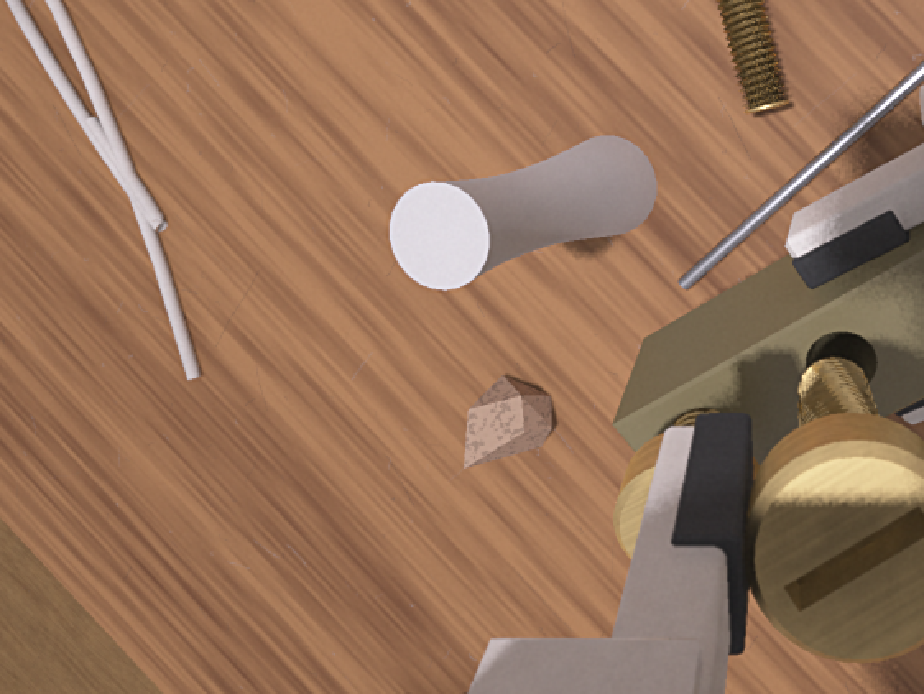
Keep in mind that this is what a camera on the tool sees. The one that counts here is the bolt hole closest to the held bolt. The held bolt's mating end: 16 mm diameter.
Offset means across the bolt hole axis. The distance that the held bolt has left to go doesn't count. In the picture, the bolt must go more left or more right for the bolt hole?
More right
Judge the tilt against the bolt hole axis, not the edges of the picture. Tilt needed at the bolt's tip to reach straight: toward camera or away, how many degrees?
Toward, 15.5°
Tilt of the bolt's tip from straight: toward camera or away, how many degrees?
Away, 15.5°
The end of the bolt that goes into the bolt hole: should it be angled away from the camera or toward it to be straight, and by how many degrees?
Toward the camera, 15.5°
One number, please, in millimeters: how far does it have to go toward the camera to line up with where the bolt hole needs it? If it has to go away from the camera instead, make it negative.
+2.8 mm
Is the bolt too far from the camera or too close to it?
Too far from the camera, by 2.8 mm.
